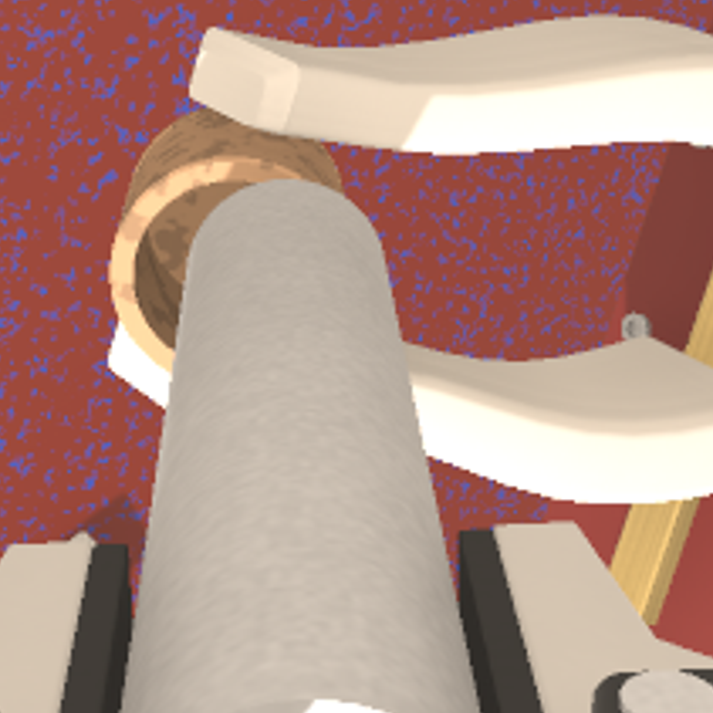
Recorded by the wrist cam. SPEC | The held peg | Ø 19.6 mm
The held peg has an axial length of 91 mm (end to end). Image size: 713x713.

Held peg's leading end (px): x=286, y=275
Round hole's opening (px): x=232, y=276
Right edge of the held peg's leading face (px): x=385, y=275
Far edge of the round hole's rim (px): x=232, y=369
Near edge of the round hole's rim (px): x=233, y=180
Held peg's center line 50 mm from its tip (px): x=293, y=500
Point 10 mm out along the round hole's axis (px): x=230, y=310
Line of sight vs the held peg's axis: 18.3°
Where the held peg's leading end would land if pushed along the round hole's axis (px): x=286, y=265
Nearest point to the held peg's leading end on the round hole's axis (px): x=232, y=286

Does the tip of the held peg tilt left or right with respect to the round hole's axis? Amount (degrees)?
Right, 0.1°

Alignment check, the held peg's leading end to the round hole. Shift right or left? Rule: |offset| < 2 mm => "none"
Left

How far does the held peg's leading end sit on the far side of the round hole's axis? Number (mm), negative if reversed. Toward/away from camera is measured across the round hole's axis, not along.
-1

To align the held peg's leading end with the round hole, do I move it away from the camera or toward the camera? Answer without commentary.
Away

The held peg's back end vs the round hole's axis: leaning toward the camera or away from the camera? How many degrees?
Toward, 0.5°
